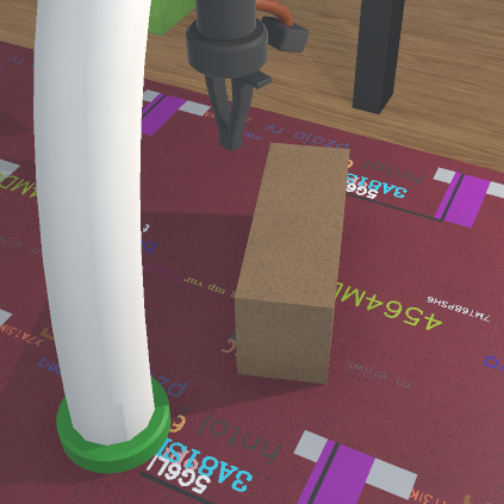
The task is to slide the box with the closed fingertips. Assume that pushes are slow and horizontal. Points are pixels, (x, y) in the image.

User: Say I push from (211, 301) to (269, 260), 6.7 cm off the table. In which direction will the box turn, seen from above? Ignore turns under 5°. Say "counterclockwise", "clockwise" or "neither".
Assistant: counterclockwise
